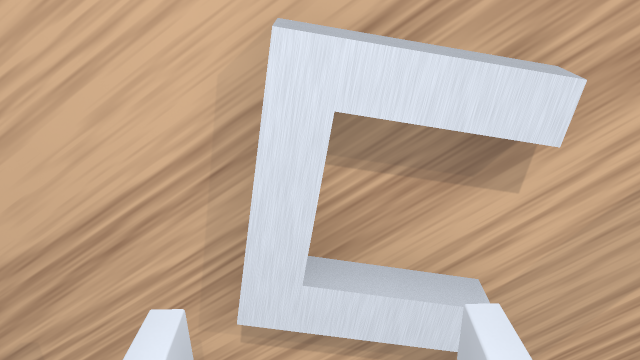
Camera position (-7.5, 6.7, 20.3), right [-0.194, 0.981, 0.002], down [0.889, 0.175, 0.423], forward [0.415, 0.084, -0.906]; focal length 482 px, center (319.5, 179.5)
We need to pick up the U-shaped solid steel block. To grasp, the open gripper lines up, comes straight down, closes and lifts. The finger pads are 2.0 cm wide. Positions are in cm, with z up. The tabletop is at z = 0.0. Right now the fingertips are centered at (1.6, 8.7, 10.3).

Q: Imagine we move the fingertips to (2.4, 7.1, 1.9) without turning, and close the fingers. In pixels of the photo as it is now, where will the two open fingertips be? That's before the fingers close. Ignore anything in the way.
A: (199, 206) and (368, 203)

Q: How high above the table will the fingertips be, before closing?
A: 1.9 cm

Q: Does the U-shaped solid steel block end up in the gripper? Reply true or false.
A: false
